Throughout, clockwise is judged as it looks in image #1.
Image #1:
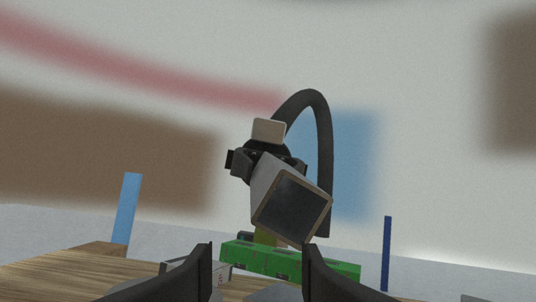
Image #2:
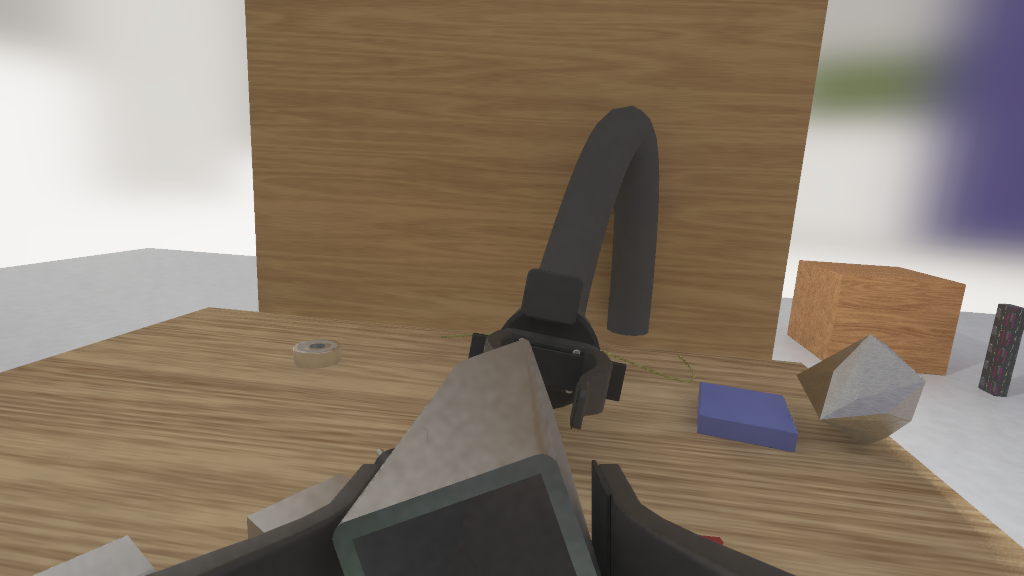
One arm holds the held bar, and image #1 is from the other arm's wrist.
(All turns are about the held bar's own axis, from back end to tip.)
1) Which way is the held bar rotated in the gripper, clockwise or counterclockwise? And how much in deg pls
19° clockwise
